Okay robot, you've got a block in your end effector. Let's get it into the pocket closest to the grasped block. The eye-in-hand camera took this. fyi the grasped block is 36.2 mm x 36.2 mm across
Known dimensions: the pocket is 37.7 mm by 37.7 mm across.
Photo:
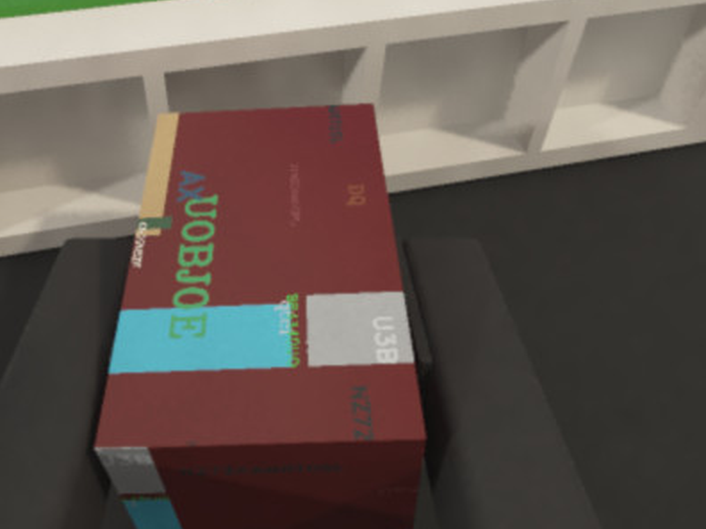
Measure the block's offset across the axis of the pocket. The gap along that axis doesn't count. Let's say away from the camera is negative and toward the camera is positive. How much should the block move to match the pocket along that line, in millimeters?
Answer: -1 mm
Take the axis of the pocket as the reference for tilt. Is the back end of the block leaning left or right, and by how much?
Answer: Left, 11°
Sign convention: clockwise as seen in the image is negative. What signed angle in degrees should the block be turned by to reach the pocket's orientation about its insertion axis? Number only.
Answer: -4
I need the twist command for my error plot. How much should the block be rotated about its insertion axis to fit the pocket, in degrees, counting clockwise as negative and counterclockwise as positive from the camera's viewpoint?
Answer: -4°
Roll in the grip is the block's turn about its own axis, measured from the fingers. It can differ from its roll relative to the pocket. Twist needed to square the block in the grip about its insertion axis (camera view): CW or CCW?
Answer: CW
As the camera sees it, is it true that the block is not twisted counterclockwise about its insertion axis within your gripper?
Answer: No
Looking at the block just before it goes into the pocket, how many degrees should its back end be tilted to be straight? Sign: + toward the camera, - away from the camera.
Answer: -3°
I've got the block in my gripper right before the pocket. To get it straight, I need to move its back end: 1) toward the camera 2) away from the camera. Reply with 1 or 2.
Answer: 2
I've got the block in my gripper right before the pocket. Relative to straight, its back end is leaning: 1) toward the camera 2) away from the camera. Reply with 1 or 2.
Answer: 1
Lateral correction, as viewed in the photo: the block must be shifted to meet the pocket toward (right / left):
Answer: Right
